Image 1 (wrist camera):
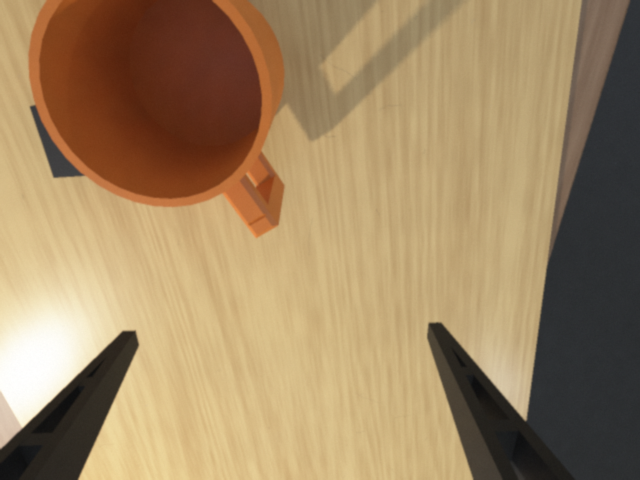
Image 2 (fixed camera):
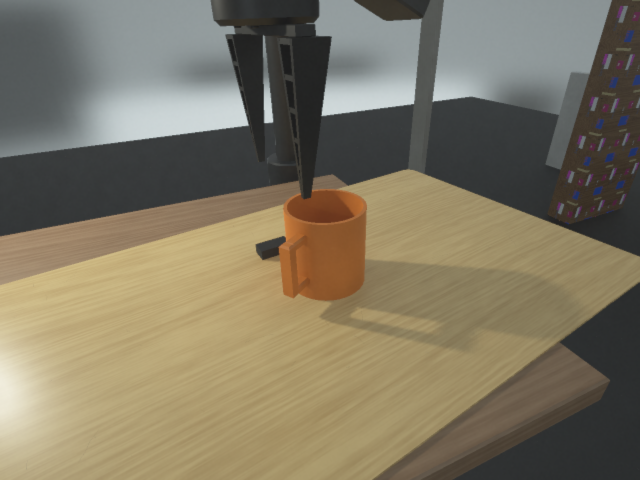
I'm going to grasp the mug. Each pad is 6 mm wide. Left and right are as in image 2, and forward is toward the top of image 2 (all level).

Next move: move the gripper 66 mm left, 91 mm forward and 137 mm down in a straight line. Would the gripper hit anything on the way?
No.
